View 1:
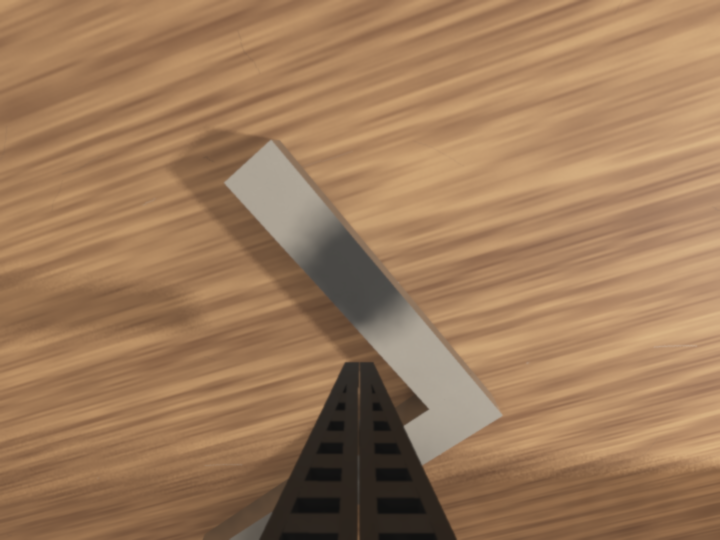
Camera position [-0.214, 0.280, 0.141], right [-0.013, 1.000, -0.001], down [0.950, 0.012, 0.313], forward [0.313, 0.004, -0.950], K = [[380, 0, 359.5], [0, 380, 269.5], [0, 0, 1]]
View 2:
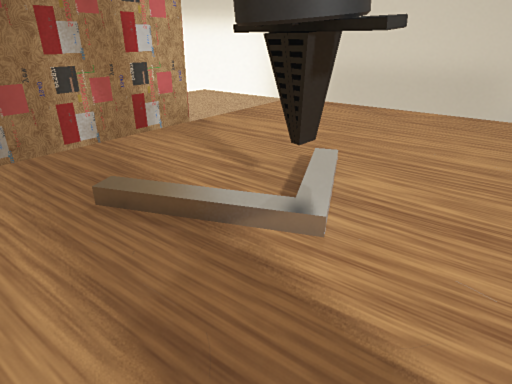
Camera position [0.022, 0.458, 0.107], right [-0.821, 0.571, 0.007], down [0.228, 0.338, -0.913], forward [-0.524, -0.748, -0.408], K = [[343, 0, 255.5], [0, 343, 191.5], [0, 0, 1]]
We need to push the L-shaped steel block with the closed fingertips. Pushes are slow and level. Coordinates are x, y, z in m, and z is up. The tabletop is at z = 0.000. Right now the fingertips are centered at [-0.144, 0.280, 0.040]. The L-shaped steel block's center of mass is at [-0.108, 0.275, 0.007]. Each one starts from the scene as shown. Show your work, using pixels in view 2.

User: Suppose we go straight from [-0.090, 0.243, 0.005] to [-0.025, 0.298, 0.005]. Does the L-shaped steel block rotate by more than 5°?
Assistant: Center of mass: [258, 191]
Path: [215, 184] to [157, 244]
Looking along the push, its line passes 0.036 m right of the center of mass.
Pushing on the right turns it counterclockwise.
Answer: Yes

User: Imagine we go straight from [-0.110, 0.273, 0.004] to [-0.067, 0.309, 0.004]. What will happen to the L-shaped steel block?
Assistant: Center of mass: [258, 191]
Path: [258, 193] to [234, 231]
Looking along the push, its line passes 0.001 m right of the center of mass.
That leaves almost no lever to turn it.
Answer: It slides along with almost no turn.

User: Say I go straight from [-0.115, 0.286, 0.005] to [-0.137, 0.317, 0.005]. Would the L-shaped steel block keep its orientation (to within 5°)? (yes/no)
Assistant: Center of mass: [258, 191]
Path: [274, 196] to [328, 205]
Looking along the push, its line passes 0.001 m right of the center of mass.
That leaves almost no lever to turn it.
Answer: yes
